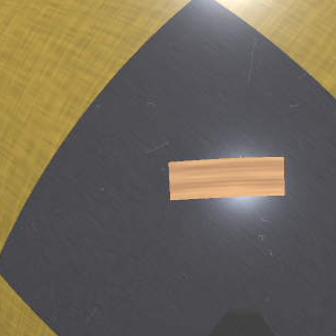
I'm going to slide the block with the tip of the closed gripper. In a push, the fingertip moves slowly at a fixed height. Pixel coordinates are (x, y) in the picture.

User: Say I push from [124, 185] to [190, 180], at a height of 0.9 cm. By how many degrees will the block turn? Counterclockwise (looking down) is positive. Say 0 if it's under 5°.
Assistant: 0
